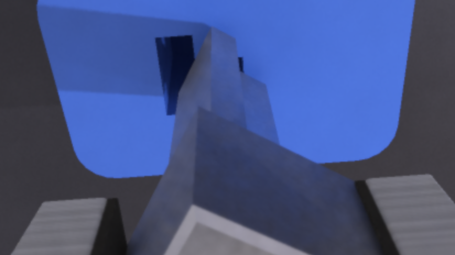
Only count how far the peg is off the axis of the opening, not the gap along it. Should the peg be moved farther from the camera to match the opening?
Yes
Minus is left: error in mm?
6 mm
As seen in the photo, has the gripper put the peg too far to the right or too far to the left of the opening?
It has put it too far to the right.
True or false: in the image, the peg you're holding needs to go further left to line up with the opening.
True
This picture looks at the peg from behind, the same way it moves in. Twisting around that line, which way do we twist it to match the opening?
Counterclockwise.
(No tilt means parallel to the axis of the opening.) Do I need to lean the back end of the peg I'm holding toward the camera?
No.
